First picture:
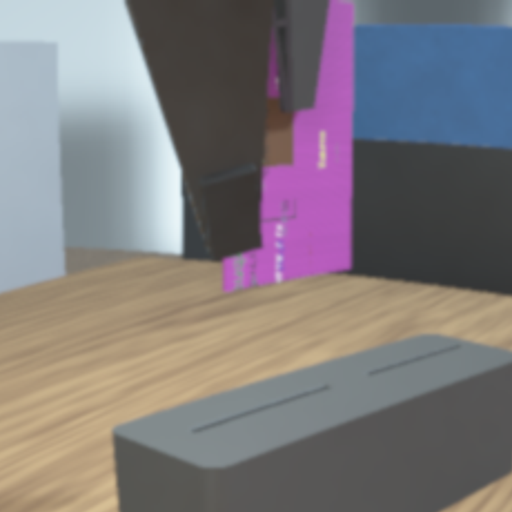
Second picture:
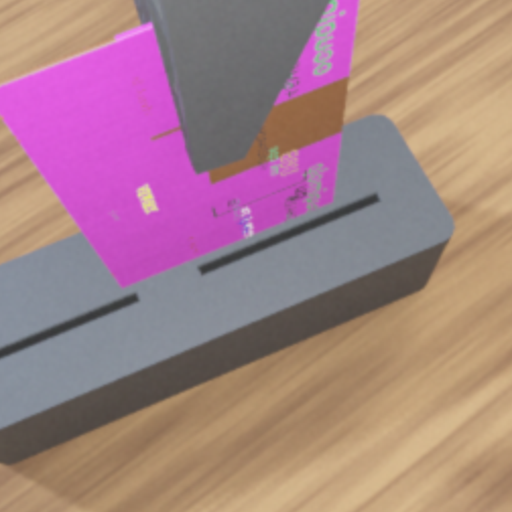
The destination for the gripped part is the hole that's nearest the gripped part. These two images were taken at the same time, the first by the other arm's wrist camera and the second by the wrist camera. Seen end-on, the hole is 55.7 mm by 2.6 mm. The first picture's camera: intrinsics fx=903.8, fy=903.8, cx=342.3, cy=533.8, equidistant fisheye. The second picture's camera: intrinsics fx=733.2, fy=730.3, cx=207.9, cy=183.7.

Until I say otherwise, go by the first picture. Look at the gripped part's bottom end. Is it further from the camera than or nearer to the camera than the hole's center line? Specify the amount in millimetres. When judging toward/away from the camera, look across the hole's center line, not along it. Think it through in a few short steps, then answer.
The first picture: bottom at [290, 279], hole at [265, 406]
The second picture: bottom at [227, 243], hole at [290, 233]
Let g be the gap along the axis, d the offset away from the first picture's camera, and s the offset to the right in the first picture
s ≈ 7.5 mm
In the first picture it looks 38.2 mm out along the axis: 0.95 g + 0.32 d = 38.2
In the second picture it looks -2.3 mm out along the axis: 0.38 g - 0.86 d + 0.35 s = -2.3
Solving: g = 33.3 mm, d = 20.5 mm
Final answer: Further, 20.5 mm
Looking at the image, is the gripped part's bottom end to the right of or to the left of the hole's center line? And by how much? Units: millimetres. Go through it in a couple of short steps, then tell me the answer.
Bottom at [290, 279], hole at [265, 406]
Gap along the axis ≈ 33.5 mm
Pushed straight in, it lands at [290, 385]
Its miss has a component of 25.1 px to the right
Scale that way ≈ 3.34 px/mm
Offset = 25.1 / 3.34 = 7.5 mm
Final answer: Right, 7.5 mm
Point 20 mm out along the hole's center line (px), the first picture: [264, 339]
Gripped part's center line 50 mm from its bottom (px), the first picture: [290, 113]
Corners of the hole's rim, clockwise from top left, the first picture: [189, 429], [325, 385], [331, 386], [195, 431]
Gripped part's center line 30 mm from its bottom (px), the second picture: [216, 191]
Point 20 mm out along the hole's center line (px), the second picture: [289, 204]
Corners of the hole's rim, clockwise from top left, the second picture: [198, 266], [376, 192], [381, 200], [201, 274]
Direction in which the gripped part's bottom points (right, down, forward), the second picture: [0.10, 0.42, 0.90]
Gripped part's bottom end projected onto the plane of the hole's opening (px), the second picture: [237, 287]
